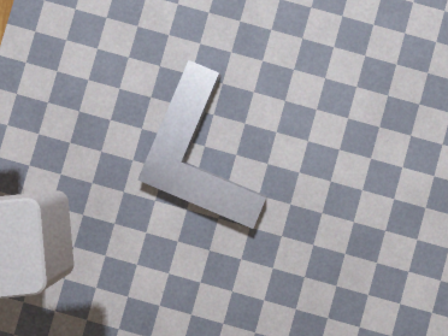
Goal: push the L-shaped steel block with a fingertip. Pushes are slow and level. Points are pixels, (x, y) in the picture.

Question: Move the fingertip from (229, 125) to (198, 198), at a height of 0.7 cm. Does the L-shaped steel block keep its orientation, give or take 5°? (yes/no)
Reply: no
